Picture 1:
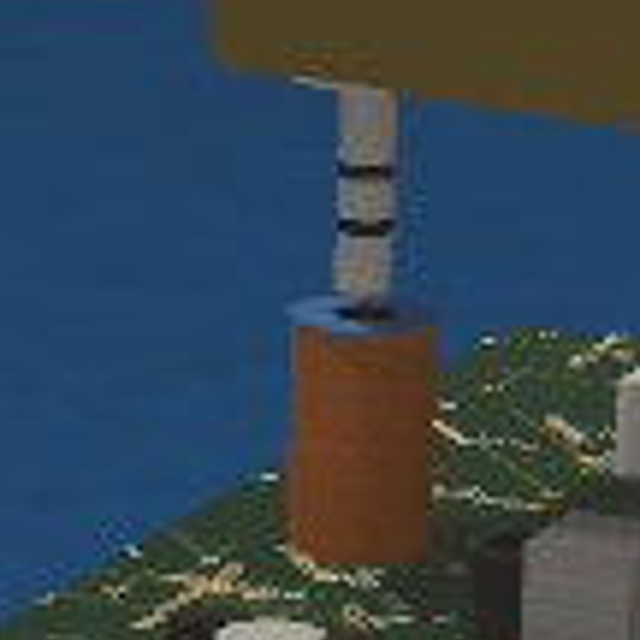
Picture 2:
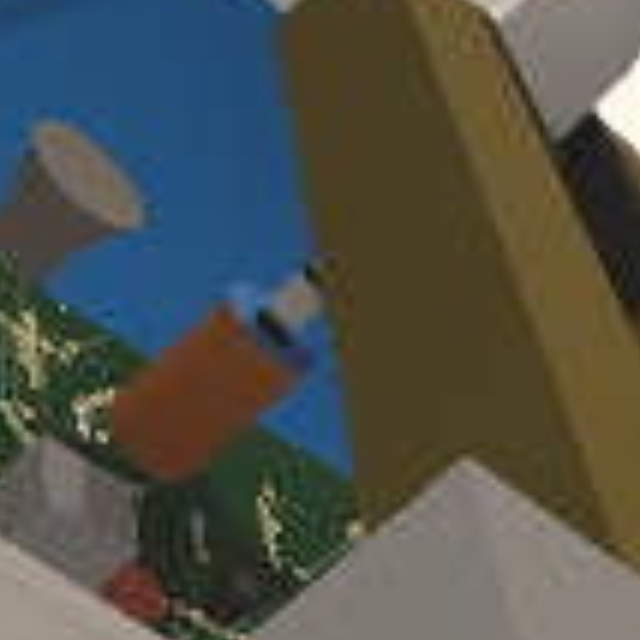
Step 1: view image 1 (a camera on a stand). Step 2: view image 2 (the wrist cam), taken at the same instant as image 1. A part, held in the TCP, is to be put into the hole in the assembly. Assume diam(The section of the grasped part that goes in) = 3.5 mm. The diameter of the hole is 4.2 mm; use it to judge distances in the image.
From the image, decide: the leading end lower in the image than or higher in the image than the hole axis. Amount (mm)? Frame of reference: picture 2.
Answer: Higher, 0.2 mm
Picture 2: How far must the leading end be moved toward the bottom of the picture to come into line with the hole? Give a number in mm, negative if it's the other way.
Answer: 0.2
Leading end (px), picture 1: [362, 295]
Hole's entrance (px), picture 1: [364, 314]
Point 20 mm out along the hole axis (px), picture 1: [373, 0]
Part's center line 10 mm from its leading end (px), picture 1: [367, 139]
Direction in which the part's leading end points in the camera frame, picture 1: [-0.02, 0.97, 0.26]
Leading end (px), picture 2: [280, 316]
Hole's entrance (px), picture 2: [272, 328]
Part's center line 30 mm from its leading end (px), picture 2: [553, 58]
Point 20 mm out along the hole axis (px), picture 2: [449, 161]
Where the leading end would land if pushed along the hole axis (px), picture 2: [269, 326]
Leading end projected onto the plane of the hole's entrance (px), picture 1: [362, 315]
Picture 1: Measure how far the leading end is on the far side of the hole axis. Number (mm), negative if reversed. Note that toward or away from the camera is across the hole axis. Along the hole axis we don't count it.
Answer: -0.2
